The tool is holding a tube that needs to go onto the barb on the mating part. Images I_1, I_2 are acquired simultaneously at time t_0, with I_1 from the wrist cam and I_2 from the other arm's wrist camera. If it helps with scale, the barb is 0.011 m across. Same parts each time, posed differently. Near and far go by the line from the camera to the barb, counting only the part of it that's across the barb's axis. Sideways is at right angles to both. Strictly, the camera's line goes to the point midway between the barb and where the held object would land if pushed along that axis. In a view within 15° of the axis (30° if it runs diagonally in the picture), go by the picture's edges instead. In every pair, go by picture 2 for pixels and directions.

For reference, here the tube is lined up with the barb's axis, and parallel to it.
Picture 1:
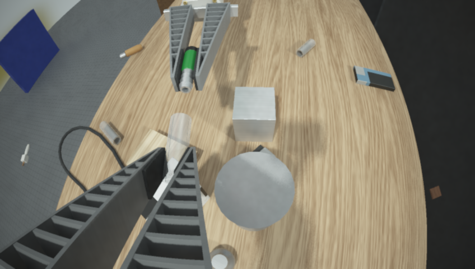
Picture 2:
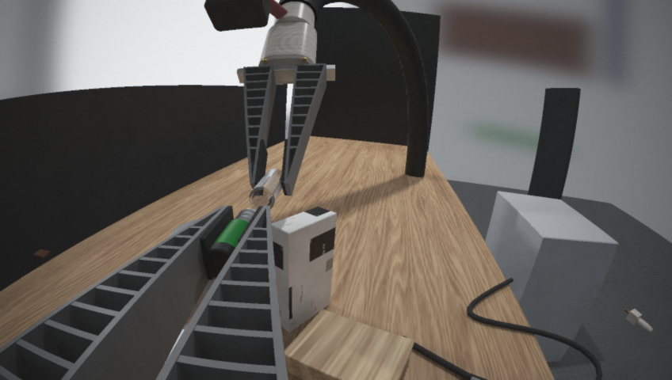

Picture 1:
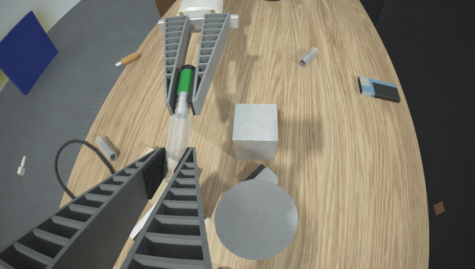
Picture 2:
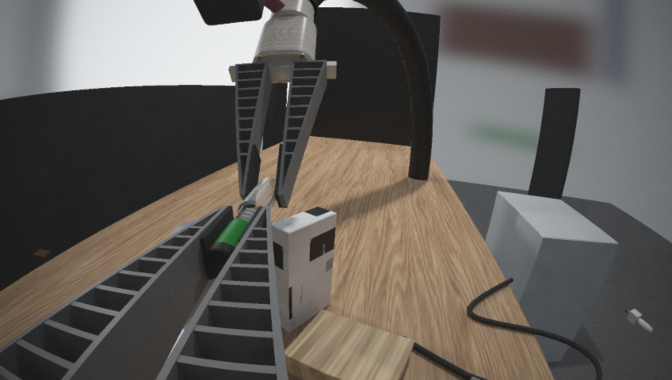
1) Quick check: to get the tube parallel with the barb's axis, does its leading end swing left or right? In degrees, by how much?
0°

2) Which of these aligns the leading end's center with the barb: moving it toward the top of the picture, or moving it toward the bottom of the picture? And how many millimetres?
0.0 mm

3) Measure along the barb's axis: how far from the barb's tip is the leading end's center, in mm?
2.1 mm

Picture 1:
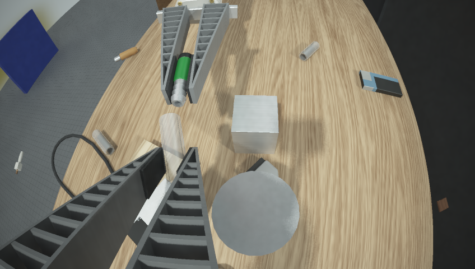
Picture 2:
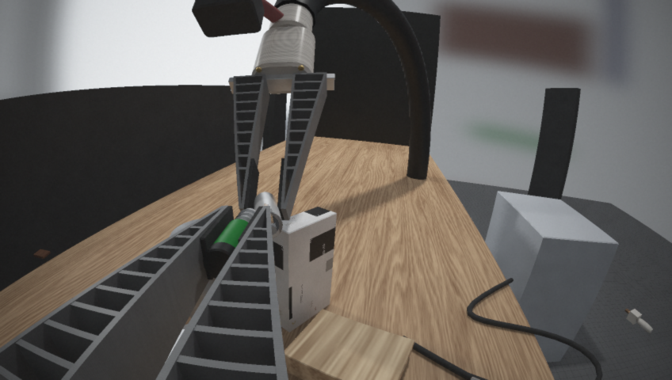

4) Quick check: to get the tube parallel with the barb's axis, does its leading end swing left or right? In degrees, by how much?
9° left

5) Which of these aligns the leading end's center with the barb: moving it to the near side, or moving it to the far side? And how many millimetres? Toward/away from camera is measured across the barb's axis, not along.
3.0 mm to the near side

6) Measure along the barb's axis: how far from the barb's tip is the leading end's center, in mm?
7.1 mm
